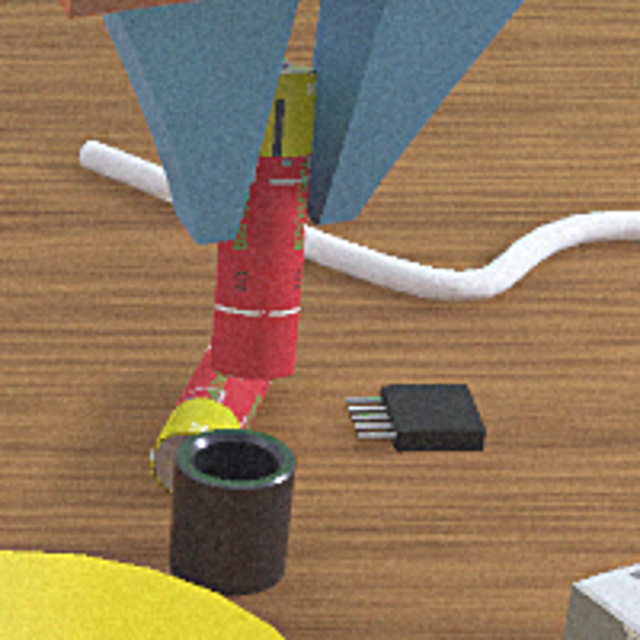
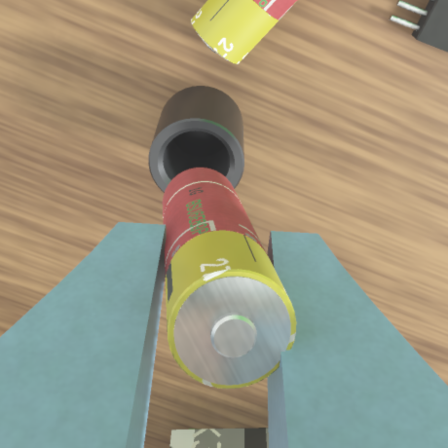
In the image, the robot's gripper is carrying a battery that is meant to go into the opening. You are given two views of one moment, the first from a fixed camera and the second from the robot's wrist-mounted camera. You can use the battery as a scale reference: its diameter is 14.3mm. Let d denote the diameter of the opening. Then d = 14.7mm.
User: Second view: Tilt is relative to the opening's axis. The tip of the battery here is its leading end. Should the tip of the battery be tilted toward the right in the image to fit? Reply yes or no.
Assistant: yes
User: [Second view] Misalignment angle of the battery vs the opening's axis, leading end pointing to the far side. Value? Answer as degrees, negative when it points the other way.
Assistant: 14
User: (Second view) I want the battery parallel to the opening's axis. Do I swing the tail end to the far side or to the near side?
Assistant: far side
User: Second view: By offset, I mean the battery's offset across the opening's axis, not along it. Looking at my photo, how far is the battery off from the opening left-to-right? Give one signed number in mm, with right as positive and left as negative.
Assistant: +1.7 mm
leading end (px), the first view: (252, 371)
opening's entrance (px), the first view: (235, 456)
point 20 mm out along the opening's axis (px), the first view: (243, 353)
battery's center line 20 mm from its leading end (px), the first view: (260, 252)
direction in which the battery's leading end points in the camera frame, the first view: [-0.02, 0.93, 0.37]
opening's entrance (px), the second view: (196, 163)
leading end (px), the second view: (199, 203)
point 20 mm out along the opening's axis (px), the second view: (189, 210)
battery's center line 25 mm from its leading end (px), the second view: (211, 250)
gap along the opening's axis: 16.5 mm
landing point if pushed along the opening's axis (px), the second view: (203, 165)
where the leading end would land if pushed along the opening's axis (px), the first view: (245, 455)
